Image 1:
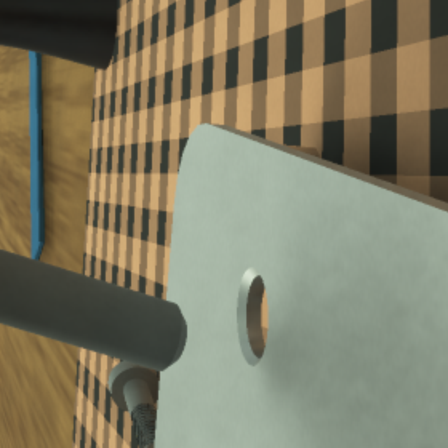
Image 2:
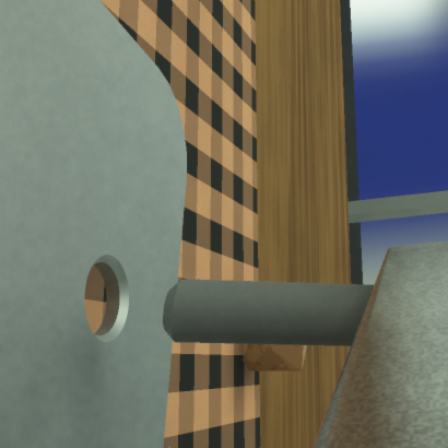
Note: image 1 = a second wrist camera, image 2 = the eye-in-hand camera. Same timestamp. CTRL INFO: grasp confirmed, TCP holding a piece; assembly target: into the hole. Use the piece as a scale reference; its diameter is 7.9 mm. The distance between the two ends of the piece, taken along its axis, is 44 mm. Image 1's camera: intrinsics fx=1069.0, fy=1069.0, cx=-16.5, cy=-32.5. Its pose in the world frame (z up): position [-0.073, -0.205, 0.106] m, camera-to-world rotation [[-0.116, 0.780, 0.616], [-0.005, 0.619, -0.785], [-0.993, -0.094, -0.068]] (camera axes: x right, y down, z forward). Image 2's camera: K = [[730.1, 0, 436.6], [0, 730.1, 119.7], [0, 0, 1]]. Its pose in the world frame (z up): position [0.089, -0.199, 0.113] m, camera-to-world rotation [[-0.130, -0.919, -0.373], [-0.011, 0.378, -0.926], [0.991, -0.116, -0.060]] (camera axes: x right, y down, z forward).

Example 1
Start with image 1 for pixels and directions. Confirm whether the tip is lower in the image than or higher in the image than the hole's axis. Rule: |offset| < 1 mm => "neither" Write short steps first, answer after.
Tip at (177, 340), hole at (251, 315)
Gap along the axis ≈ 9.8 mm
Pushed straight in, it lands at (258, 345)
Its miss has a component of 29.4 px down in the image
Scale that way ≈ 8.82 px/mm
Offset = 29.4 / 8.82 = 3.3 mm
=> Lower

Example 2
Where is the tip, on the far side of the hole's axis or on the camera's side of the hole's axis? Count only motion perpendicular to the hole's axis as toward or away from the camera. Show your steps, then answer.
Image 1: tip at (177, 340), hole at (251, 315)
Image 2: tip at (168, 309), hole at (108, 297)
Let g be the gap along the axis, d the offset away from image 1's camera, and s the offset downward in image 1
s ≈ 3.3 mm
In image 1 it looks 8.5 mm out along the axis: 0.95 g + 0.32 d = 8.5
In image 2 it looks 2.3 mm across the axis (down is positive): -1.0 d - 0.02 s = 2.3
Solving: g = 9.7 mm, d = -2.4 mm
=> Camera's side

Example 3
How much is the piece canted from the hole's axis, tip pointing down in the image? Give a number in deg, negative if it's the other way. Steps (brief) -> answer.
Tip at (177, 340)
20 mm back along its center line: (18, 291)
If it were straight, that would be at (8, 327)
The difference has a component of 37.0 px up in the image
At about 9.09 px/mm, that's 37.0 / 9.09 = 4.1 mm
Its tail end leans asin(4.1 / 20) = 12° that way, so its tip points down in the image
=> +12

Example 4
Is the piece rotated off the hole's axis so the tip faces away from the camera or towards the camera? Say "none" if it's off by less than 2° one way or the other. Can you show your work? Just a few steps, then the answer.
If it were straight, the piece would be seen about 75° from end-on
It's seen about 67° from end-on
Its tail end leans 75 - 67 = 8° towards the camera, so its tip points away from the camera
=> Away
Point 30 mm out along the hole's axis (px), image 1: (6, 297)
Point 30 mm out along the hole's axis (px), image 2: (328, 274)
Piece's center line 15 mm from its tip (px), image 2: (287, 313)
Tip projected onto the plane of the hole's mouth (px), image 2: (94, 317)
